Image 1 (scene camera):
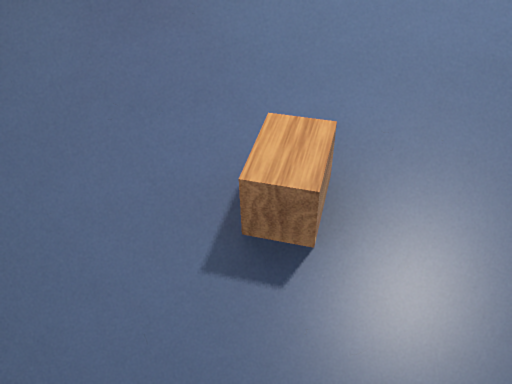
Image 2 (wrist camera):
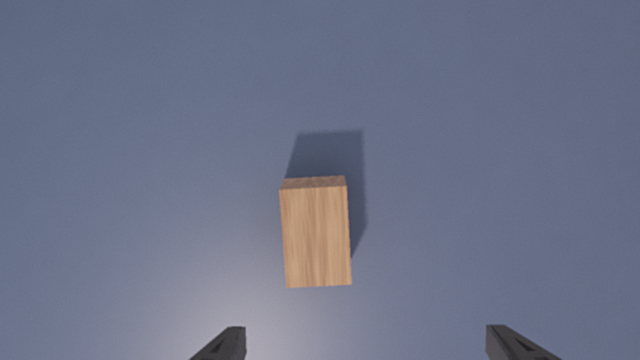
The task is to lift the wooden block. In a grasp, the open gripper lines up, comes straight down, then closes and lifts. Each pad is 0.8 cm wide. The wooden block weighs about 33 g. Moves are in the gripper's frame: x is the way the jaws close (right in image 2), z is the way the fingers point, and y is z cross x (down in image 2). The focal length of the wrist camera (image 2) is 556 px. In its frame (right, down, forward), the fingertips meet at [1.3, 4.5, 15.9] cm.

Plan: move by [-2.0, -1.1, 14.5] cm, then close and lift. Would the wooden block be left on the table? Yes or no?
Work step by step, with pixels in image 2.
Open fingertips: [246, 199] and [372, 198]
Their height above the table: 0.8 cm
Way in: clear.
The fingers overlap it by 2.6 cm from their tips.
Width at the pads: 3.3 cm
Once gripped, the pads press on it about 5° from head-on.
Weight: about 33 g
Center of mass: [316, 229], 1.5 cm horizontally from the middle of where it's gripped
The pads can hold that.
Answer: No
